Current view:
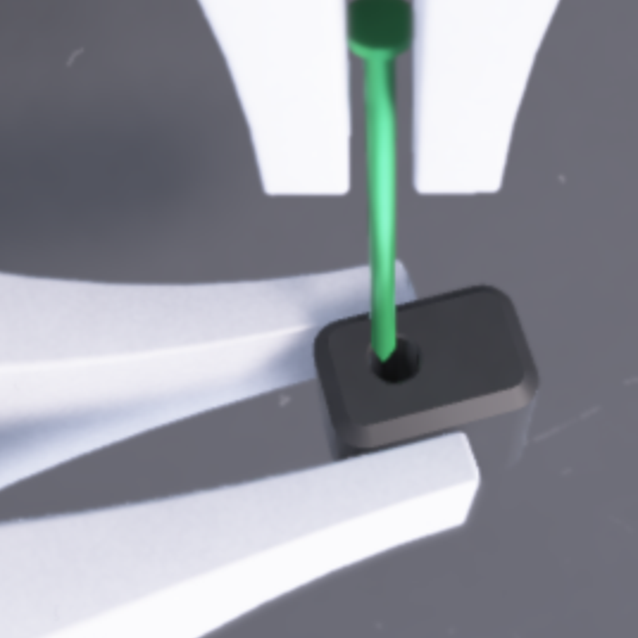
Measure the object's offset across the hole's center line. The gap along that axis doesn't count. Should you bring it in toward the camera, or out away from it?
Out away from it

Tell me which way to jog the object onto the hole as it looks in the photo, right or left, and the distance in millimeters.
Right, 1 millimeter

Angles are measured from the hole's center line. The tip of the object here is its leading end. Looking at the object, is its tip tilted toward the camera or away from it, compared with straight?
toward

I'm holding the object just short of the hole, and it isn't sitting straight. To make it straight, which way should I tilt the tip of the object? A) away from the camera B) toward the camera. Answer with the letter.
A
